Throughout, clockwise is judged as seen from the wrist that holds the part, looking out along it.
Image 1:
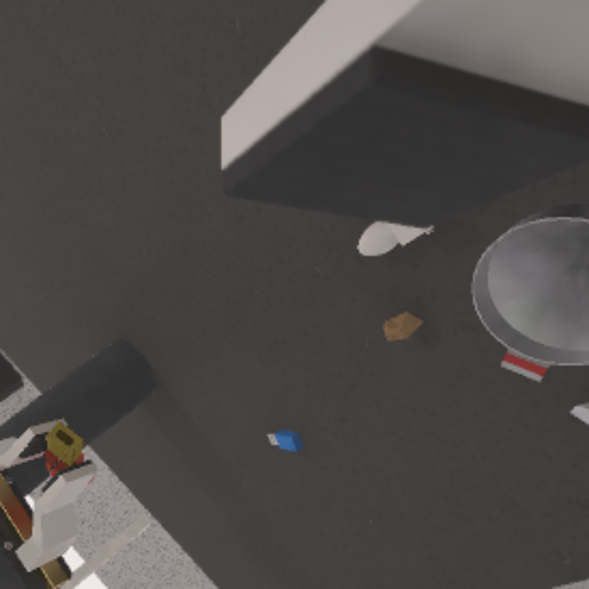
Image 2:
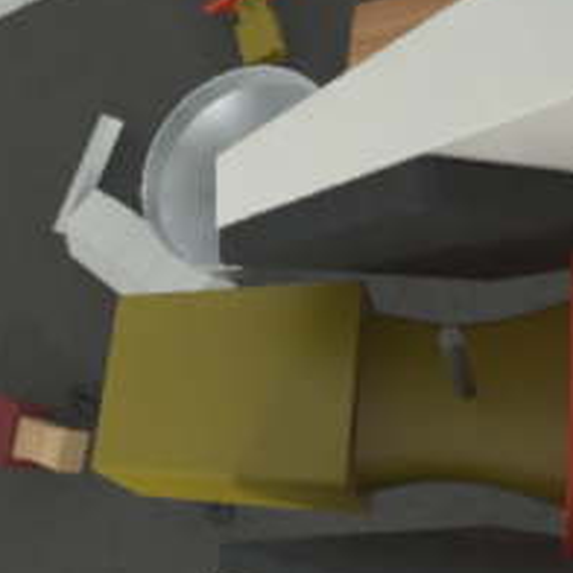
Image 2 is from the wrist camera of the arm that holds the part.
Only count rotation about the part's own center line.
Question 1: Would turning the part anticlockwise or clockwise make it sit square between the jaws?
Anticlockwise
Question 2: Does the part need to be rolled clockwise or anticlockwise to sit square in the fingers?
Anticlockwise
